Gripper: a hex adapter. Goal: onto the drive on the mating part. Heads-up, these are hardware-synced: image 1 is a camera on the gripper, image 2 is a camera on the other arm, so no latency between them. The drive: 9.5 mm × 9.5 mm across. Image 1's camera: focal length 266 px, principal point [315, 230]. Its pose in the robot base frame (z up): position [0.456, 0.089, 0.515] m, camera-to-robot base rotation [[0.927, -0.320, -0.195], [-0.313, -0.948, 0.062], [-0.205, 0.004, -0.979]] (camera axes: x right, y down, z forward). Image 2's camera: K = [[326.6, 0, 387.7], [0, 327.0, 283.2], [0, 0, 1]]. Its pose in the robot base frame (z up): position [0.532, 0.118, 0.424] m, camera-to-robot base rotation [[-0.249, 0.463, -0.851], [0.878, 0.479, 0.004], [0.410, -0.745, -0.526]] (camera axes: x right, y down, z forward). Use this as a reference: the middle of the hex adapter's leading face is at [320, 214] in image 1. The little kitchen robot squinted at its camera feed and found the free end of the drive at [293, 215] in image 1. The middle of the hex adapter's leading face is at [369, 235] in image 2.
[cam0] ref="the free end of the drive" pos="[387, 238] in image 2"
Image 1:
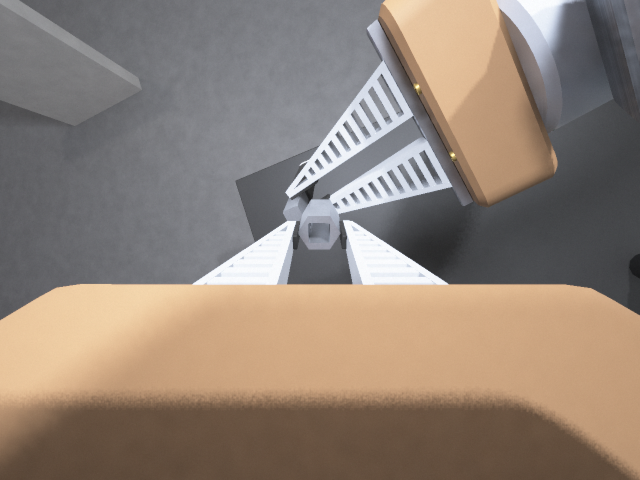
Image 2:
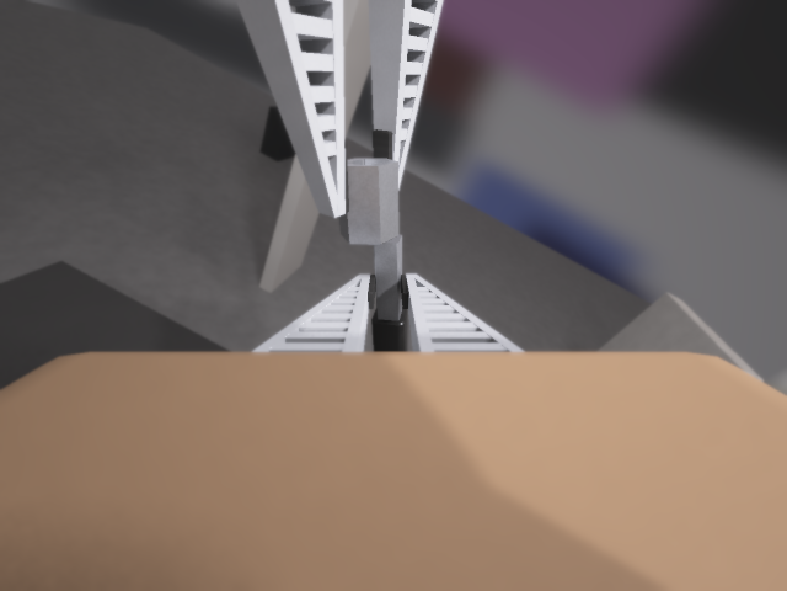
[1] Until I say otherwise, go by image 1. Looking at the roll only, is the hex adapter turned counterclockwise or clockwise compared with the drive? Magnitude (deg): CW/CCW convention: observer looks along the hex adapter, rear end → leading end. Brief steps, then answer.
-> Across its leading end, its midline runs from [303, 214] to [337, 214]
Matched to the drive, that would run from [305, 220] to [336, 207]
So it's rolled about 25° clockwise
Answer: 25° clockwise
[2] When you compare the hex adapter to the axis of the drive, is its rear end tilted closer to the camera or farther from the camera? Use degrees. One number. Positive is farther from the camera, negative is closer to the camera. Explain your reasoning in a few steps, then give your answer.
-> Leading end at [320, 214]
20 mm back along its center line: [319, 230]
If it were straight, that would be at [319, 230]
The difference has a component of 0.0 px closer to the camera
At about 1.96 px/mm, that's 0.0 / 1.96 = 0.0 mm
Its rear end leans asin(0.0 / 20) = 0° that way
Answer: 0
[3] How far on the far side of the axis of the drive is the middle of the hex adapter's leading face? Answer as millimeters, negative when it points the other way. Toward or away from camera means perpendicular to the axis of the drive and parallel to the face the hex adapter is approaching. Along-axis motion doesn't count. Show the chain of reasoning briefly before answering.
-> Image 1: leading end at [320, 214], drive at [293, 215]
Image 2: leading end at [369, 235], drive at [387, 238]
Let g be the gap along the axis, d the offset away from image 1's camera, and s the offset to the right in image 1
s ≈ 14.2 mm
In image 1 it looks -5.1 mm out along the axis: 0.4 g + 0.91 d - 0.11 s = -5.1
In image 2 it looks 1.0 mm out along the axis: 0.94 g + 0.26 d - 0.23 s = 1.0
Solving: g = 6.4 mm, d = -6.7 mm
Answer: -6.7
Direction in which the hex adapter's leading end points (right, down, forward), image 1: [0.05, -0.42, 0.90]
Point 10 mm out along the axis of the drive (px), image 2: [387, 212]
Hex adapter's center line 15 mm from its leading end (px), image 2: [367, 189]
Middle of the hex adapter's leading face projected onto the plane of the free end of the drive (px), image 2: [370, 253]
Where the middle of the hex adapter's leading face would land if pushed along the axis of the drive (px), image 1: [320, 210]
